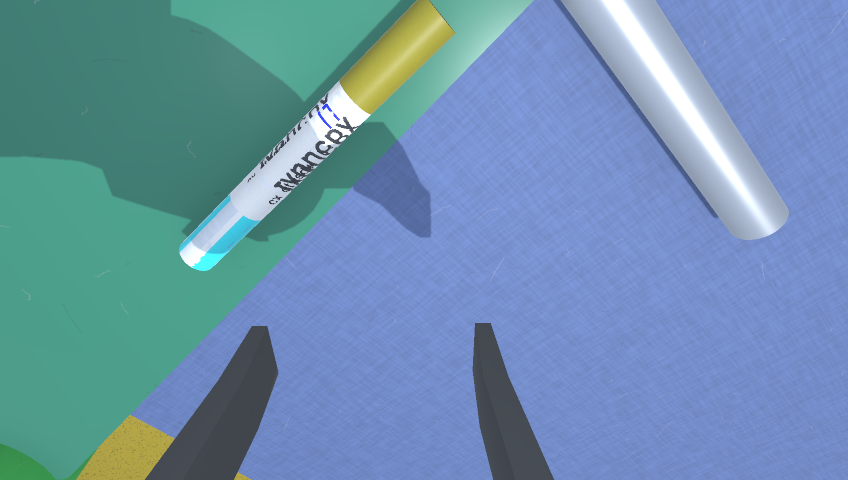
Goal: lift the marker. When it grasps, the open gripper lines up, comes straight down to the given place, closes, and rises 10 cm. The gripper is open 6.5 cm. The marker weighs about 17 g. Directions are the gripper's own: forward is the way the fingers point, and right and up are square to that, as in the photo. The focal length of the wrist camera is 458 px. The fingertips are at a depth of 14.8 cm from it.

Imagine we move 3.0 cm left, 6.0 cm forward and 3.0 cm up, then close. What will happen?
A finger hits the marker on the way in.

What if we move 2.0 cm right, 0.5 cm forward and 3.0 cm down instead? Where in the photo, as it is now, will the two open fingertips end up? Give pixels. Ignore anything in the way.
(346, 401) and (524, 399)

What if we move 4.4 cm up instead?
(244, 231) and (479, 228)
